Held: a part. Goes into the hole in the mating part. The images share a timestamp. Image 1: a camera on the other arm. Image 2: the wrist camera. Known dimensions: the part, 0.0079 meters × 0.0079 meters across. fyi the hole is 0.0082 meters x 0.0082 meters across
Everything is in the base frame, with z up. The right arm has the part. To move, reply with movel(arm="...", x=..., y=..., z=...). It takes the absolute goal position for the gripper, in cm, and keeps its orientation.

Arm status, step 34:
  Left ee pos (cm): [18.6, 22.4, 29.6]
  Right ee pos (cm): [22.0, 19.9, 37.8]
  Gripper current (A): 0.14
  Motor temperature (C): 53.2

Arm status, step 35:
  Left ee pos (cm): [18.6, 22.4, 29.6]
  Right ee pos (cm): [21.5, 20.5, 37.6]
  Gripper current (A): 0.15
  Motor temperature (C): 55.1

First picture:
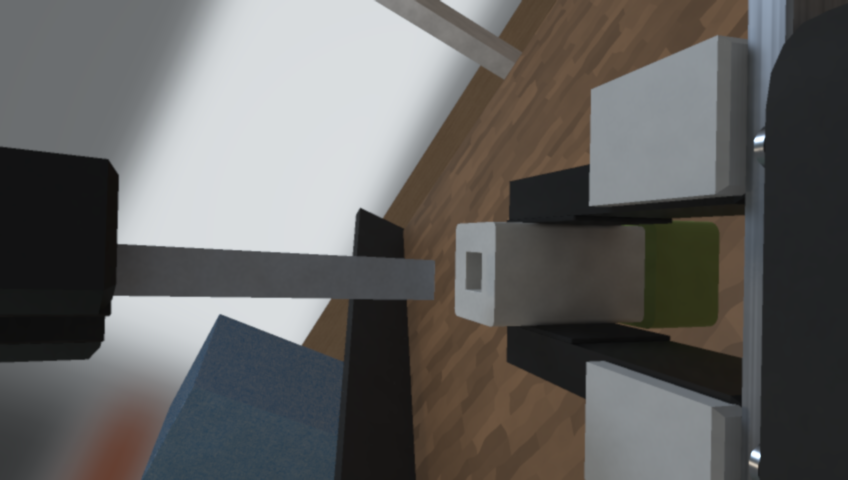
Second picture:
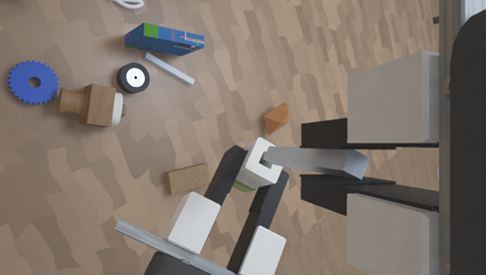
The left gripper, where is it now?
[18.6, 22.4, 29.6]
